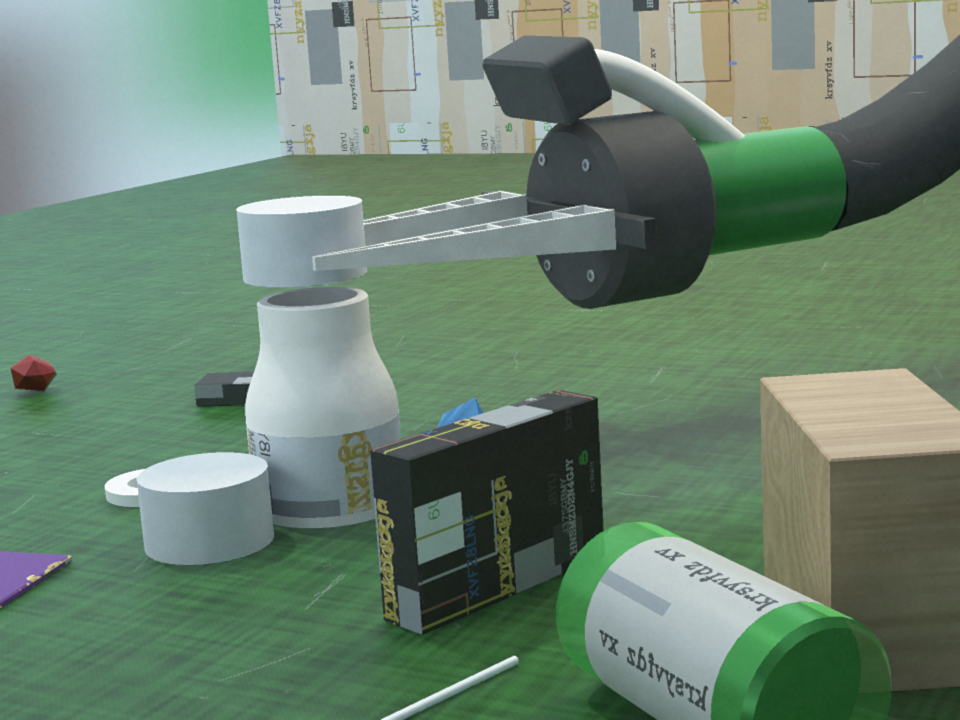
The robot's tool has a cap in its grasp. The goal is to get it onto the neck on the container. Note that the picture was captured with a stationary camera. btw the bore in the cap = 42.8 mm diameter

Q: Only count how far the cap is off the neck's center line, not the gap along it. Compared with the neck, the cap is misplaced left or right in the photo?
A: Left
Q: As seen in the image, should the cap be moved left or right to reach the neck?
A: Right
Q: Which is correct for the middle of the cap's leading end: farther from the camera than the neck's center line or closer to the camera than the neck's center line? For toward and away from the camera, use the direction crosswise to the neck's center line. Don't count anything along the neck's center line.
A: farther
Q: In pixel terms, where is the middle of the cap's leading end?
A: (305, 275)
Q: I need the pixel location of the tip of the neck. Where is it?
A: (312, 297)
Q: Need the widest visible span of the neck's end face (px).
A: 107
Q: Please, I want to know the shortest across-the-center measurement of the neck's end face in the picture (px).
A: 20
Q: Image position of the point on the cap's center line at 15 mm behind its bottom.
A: (302, 236)
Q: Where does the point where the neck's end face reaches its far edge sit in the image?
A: (311, 287)
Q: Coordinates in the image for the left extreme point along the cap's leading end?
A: (243, 280)
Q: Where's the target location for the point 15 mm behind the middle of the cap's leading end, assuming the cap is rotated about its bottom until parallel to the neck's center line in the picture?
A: (302, 236)
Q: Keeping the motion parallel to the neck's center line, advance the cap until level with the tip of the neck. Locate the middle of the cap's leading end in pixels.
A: (307, 295)
